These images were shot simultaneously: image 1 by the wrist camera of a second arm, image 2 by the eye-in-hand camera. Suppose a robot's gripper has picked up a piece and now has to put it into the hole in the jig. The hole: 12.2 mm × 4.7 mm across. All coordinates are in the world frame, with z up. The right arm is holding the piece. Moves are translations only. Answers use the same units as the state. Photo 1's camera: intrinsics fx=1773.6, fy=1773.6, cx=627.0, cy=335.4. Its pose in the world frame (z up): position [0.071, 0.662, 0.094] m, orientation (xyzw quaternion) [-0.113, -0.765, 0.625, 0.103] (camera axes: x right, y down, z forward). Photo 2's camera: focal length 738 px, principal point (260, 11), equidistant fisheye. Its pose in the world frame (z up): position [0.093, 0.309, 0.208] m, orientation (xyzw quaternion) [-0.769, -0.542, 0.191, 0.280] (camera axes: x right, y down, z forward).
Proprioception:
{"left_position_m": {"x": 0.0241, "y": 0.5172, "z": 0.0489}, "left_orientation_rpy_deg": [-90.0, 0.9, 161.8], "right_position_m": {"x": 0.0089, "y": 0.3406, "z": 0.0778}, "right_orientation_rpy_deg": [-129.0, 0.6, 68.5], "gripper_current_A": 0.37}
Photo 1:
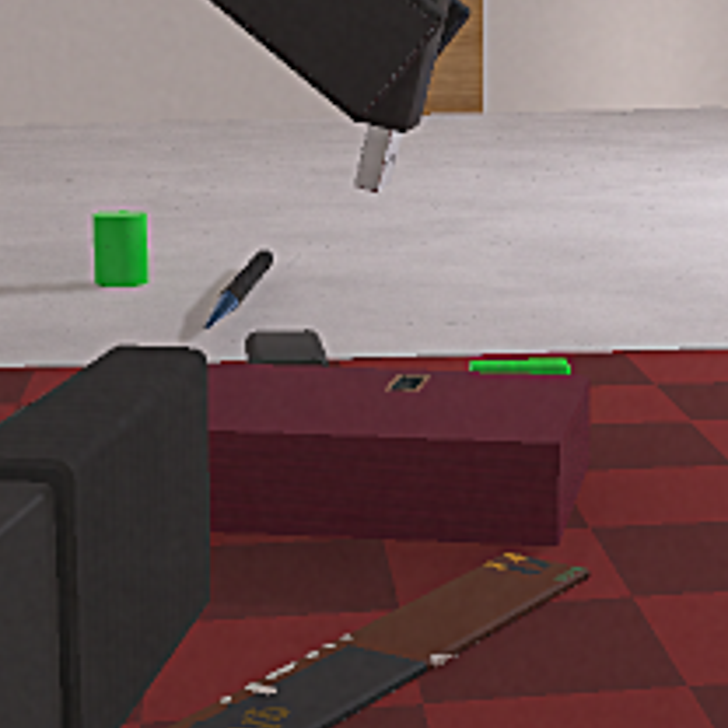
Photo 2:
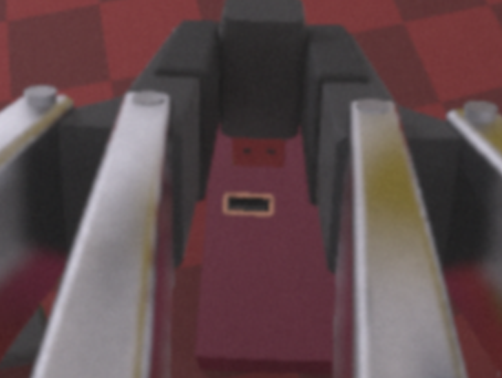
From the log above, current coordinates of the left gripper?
{"x": 0.0241, "y": 0.5172, "z": 0.0489}
